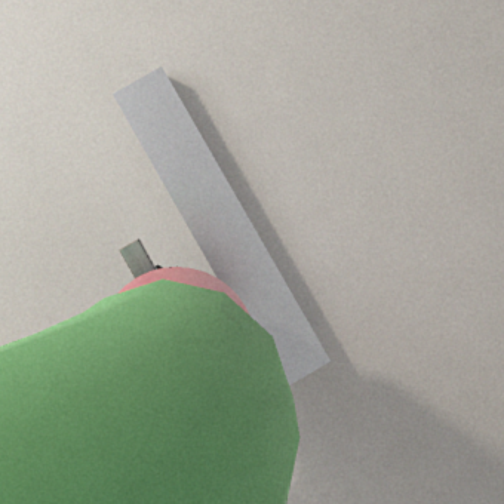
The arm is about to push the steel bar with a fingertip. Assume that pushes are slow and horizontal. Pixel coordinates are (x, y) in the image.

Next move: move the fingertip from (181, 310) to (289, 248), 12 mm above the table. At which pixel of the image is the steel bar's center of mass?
(219, 225)

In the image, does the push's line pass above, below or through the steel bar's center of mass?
Below it

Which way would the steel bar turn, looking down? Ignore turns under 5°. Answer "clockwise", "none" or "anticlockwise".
anticlockwise
